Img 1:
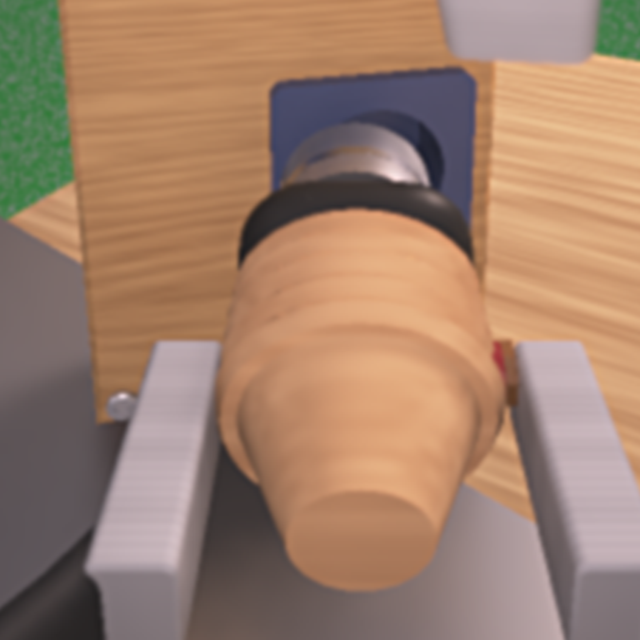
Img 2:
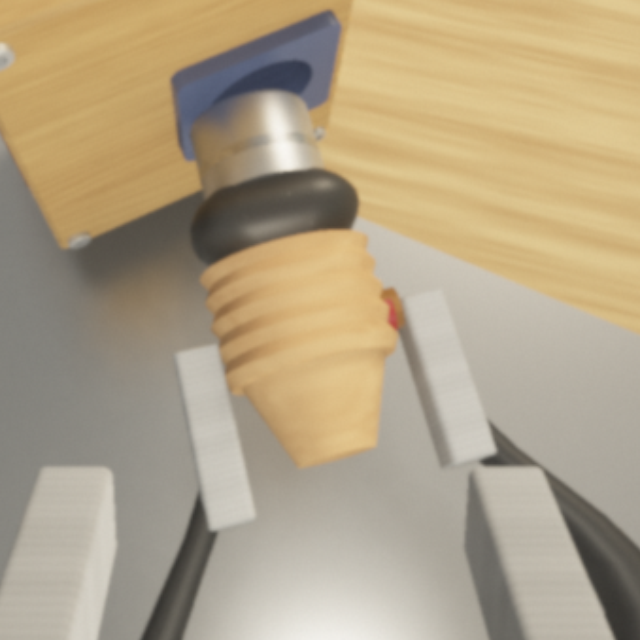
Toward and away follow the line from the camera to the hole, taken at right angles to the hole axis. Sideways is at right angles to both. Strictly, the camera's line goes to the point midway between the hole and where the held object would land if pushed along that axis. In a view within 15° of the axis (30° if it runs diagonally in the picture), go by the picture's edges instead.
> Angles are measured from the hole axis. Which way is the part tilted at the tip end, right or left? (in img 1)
Right
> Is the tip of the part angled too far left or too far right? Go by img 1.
Too far right
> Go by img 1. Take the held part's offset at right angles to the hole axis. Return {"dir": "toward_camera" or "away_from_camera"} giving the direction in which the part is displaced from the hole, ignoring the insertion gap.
{"dir": "toward_camera"}
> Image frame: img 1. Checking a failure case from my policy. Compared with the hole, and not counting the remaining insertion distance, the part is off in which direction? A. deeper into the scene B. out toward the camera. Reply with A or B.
B
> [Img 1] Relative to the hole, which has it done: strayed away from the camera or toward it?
toward
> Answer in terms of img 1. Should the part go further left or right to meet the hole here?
right
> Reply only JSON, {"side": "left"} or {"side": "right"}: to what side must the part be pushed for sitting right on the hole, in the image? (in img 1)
{"side": "right"}
